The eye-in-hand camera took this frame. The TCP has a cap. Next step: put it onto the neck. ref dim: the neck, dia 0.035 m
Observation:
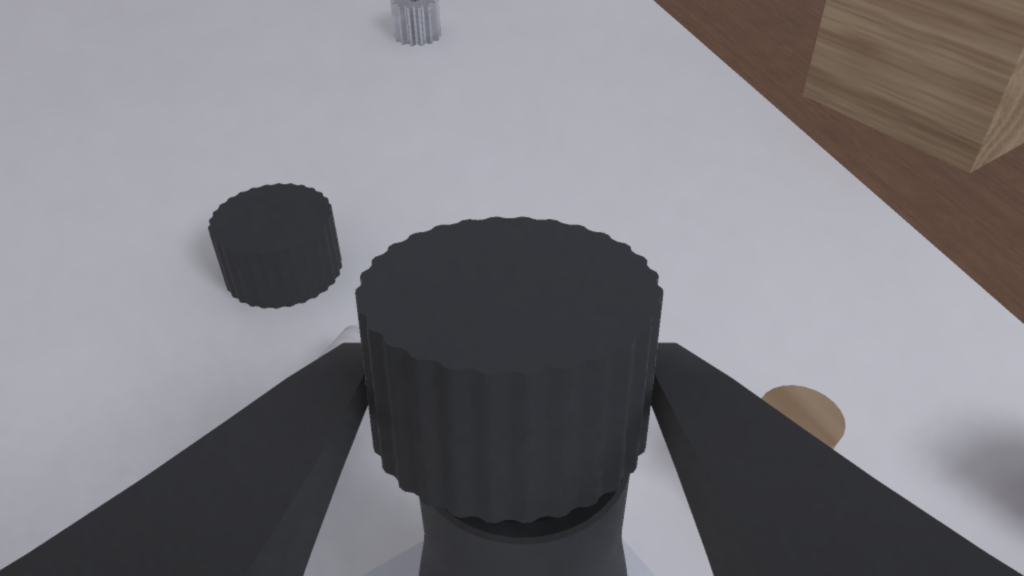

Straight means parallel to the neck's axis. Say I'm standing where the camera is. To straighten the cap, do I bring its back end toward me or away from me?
Toward
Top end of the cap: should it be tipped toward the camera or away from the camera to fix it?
toward
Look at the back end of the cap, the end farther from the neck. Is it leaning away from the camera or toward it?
Away
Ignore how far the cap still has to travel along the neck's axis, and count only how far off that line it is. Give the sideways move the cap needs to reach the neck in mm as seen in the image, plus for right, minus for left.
+2.0 mm
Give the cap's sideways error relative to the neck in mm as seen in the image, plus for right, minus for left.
-2.0 mm
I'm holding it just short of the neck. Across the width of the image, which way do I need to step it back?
To the right.
